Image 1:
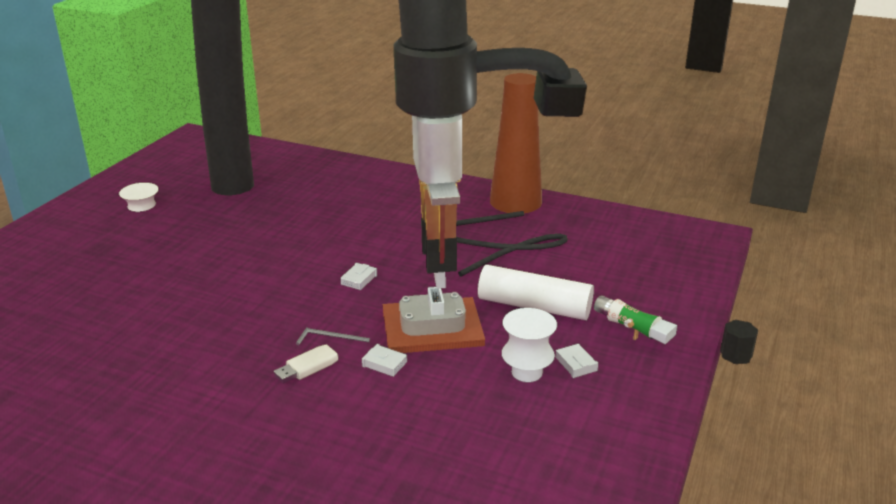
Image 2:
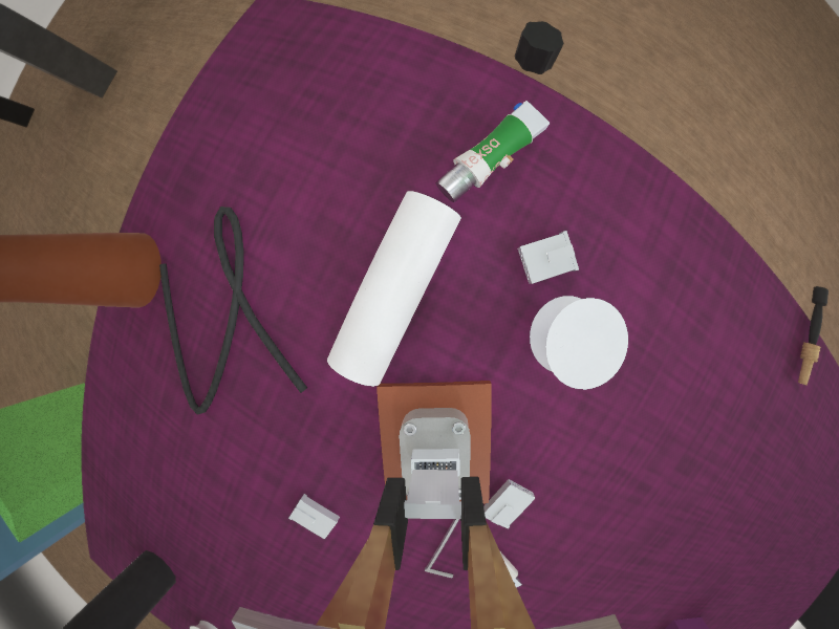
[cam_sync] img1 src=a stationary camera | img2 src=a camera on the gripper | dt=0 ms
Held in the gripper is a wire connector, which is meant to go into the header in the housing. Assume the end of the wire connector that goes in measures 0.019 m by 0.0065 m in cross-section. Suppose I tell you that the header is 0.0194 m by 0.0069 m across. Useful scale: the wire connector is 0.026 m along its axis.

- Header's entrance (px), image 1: [435, 295]
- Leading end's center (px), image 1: [439, 281]
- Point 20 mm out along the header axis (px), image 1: [435, 272]
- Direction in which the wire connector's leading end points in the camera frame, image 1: [0.01, 0.86, 0.50]
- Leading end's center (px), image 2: [435, 475]
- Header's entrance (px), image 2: [435, 468]
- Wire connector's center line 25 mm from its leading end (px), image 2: [433, 510]
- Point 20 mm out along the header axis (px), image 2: [434, 491]
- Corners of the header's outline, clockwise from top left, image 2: [414, 462], [456, 461], [456, 473], [414, 474]
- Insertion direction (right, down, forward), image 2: [0.05, -0.07, 1.00]
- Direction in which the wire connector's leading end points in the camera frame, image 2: [0.05, -0.08, 1.00]
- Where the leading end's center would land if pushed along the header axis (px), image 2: [435, 462]
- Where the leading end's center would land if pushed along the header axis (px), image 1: [439, 295]

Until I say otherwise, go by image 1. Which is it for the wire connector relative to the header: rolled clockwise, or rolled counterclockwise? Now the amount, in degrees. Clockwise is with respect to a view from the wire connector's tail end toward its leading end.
Clockwise, 2°

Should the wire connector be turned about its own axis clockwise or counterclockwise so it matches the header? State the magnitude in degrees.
Counterclockwise, 2°

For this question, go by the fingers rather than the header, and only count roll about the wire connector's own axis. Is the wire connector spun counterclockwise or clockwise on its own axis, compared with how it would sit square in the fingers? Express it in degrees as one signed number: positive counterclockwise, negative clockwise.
-2

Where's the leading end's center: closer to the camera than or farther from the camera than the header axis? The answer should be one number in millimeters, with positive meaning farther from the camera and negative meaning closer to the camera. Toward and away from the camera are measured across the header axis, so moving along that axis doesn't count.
+0.2

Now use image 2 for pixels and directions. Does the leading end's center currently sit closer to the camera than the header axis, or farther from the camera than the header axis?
Closer

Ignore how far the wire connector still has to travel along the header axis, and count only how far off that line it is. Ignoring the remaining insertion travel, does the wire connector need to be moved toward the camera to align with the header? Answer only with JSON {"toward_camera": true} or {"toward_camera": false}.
{"toward_camera": false}

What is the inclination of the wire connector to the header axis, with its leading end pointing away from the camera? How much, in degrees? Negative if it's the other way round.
-1
